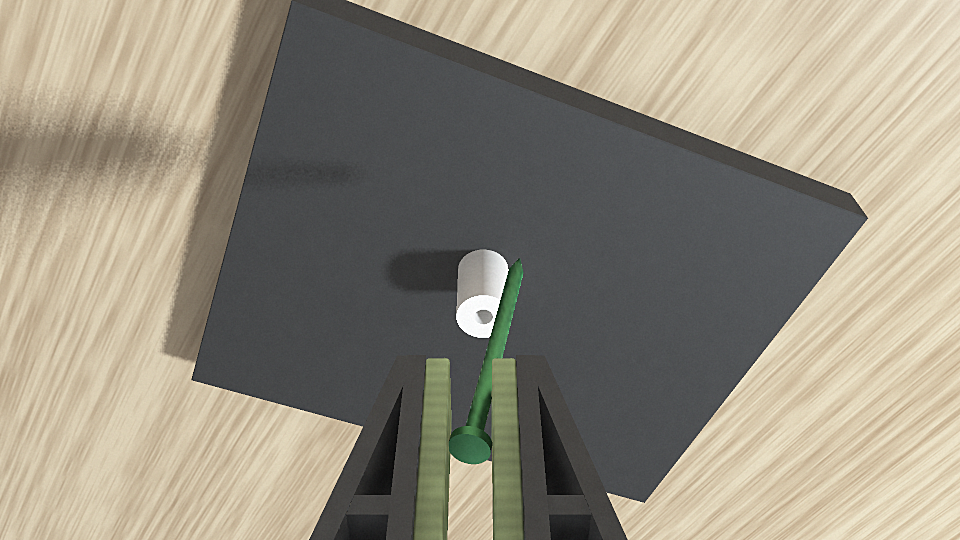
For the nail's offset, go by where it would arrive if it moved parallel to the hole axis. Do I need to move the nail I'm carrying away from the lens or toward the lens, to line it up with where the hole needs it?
I need to move it away from the lens.
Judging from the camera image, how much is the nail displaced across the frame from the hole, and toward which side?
5.0 mm toward the right
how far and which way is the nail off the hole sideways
5.0 mm right
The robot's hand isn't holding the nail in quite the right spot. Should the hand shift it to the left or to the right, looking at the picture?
It should shift it to the left.
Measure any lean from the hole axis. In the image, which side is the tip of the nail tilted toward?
Right
